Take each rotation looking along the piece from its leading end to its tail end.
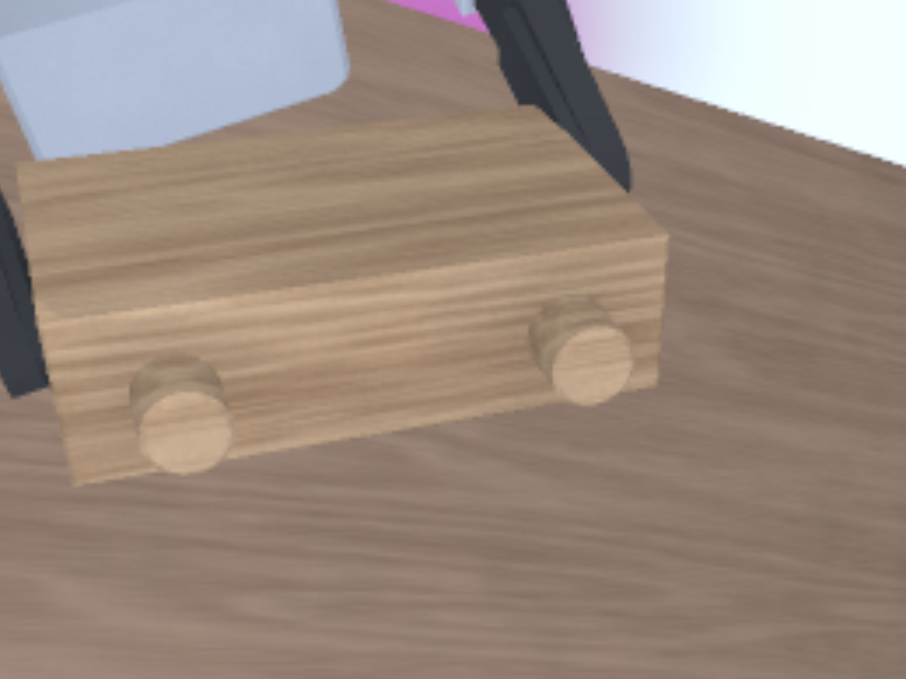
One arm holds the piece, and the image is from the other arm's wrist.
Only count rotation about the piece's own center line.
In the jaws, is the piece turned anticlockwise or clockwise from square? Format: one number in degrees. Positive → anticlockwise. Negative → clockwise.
-10
